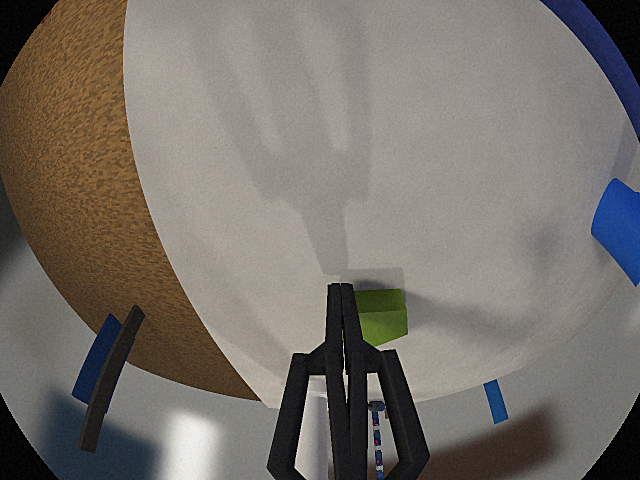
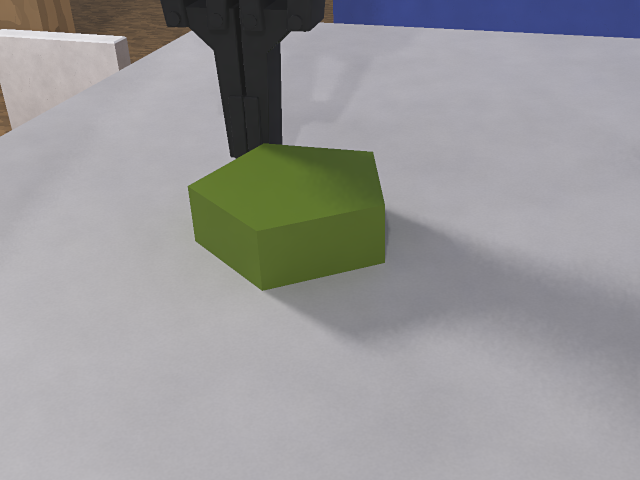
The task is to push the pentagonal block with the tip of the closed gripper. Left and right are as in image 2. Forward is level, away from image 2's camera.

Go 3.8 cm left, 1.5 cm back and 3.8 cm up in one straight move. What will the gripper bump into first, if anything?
Nothing
